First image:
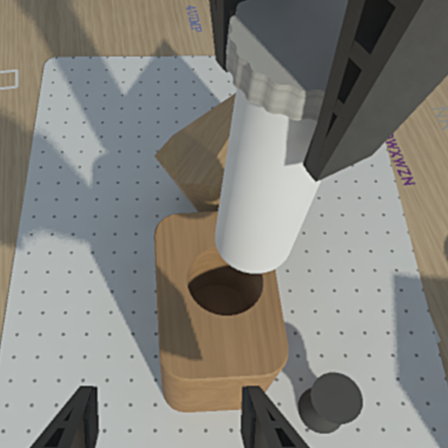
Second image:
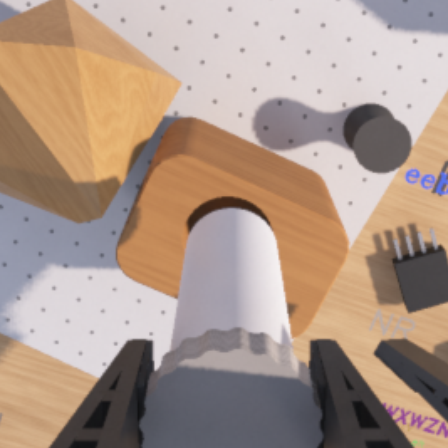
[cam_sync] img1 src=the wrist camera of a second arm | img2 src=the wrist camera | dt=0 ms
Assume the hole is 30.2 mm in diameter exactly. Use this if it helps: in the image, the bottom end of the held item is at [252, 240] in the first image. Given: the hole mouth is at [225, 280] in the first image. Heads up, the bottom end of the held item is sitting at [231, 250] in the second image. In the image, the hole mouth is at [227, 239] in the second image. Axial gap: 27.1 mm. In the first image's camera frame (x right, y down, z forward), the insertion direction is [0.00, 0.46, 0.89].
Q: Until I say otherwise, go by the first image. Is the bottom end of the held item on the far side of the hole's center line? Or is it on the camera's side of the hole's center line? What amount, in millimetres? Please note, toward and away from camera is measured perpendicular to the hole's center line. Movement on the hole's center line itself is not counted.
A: far side, 4.4 mm
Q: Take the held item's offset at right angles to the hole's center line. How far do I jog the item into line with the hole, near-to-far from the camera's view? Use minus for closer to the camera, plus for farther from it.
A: -4.4 mm
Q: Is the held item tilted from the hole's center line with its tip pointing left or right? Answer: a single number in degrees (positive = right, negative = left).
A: 0
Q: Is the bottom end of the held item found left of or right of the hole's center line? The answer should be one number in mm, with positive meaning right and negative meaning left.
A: 6.3
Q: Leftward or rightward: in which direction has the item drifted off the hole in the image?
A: Rightward
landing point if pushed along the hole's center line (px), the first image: [243, 274]
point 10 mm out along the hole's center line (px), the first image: [227, 268]
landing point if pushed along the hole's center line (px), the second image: [231, 218]
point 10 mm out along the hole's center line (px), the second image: [227, 251]
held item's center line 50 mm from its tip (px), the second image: [231, 335]
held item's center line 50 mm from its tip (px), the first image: [279, 144]
